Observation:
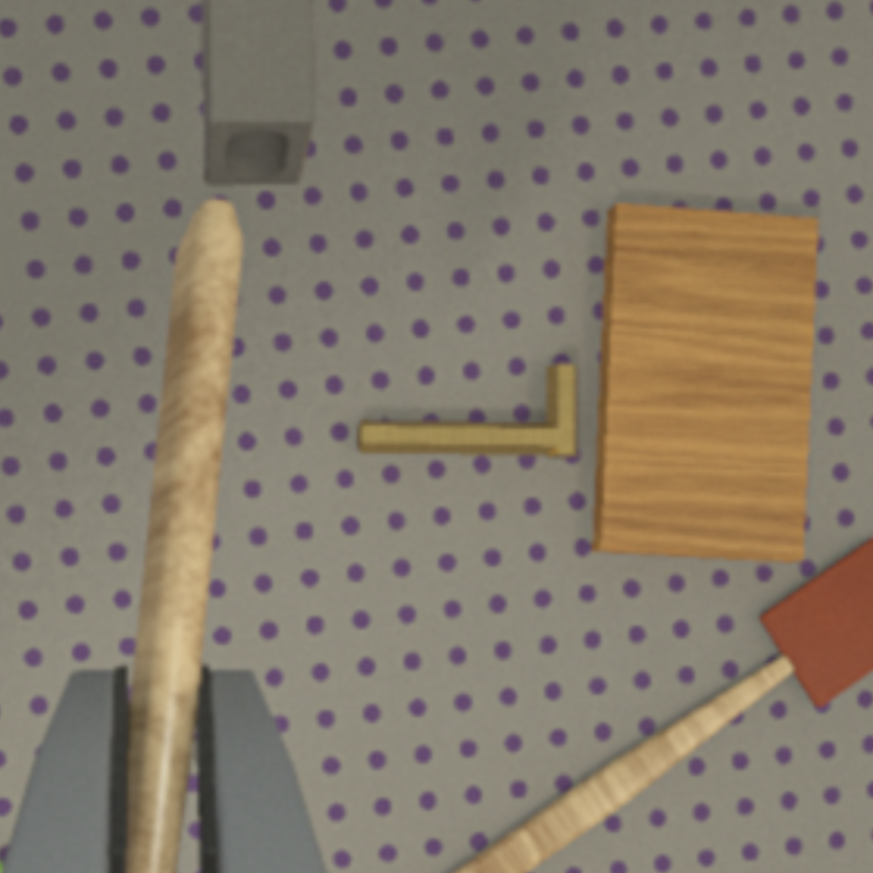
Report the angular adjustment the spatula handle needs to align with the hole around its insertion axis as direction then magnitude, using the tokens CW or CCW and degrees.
CCW 16.5
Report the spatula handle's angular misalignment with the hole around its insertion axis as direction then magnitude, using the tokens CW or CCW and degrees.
CW 16.5
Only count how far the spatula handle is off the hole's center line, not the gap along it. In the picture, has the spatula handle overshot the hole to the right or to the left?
It has overshot to the left.
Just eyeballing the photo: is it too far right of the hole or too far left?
It's too far left.
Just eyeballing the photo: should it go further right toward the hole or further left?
It should go further right.
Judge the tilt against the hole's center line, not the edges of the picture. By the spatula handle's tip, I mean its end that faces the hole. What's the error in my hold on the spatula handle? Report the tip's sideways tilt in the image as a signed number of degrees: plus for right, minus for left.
6.1°
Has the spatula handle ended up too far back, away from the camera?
Yes
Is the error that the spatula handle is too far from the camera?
Yes
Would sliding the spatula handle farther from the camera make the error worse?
Yes
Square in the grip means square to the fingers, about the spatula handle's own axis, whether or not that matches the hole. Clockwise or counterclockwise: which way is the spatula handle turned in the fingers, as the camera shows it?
clockwise
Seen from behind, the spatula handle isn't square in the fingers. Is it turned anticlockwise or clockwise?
clockwise
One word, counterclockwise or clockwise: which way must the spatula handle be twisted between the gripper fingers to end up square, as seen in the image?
counterclockwise
